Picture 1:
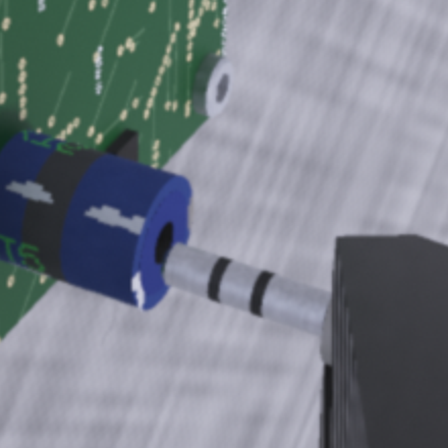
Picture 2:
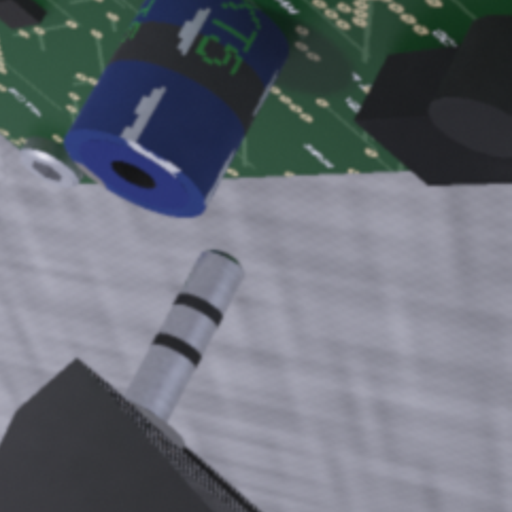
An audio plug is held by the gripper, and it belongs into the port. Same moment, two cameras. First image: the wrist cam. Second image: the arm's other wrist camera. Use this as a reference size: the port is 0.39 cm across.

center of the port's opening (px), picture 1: (163, 242)
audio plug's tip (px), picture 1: (167, 262)
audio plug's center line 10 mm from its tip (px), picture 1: (286, 301)
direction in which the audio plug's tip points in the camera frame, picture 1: [-0.84, -0.20, 0.51]
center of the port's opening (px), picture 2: (133, 174)
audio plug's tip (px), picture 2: (225, 259)
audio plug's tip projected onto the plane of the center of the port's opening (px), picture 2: (251, 210)
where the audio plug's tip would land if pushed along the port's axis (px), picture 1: (118, 245)

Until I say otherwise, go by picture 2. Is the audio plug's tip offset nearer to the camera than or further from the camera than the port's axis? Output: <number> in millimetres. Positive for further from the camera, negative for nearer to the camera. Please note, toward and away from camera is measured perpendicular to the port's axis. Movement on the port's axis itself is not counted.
-4.7

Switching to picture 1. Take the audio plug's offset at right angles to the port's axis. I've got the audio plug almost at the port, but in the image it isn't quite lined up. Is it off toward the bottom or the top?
bottom

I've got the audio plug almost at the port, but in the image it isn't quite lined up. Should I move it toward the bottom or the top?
top
